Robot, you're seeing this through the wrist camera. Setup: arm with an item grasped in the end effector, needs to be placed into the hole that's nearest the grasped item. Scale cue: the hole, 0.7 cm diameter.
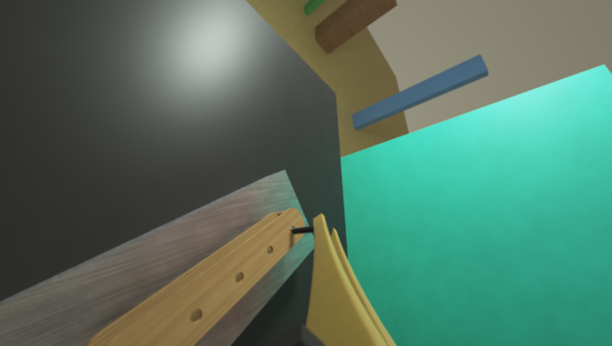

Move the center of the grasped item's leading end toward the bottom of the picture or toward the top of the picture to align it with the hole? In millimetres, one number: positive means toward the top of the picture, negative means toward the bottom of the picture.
1.3
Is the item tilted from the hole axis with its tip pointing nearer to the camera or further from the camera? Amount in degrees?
Nearer, 2°
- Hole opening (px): (292, 229)
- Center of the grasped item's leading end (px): (293, 231)
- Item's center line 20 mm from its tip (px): (310, 229)
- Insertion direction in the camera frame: [-0.76, 0.26, 0.60]
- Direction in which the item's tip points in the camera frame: [-0.78, 0.23, 0.58]
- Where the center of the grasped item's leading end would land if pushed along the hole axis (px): (292, 231)
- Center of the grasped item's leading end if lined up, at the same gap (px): (294, 229)
